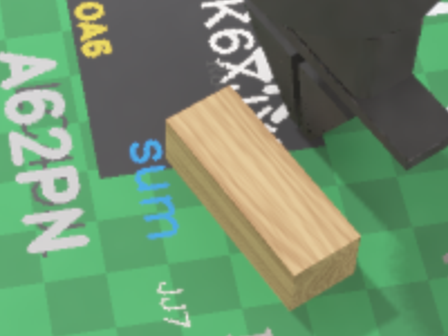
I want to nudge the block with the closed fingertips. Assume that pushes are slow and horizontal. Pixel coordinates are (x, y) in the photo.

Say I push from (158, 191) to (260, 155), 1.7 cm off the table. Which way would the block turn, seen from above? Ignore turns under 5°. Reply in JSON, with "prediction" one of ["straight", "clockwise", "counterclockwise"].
{"prediction": "clockwise"}
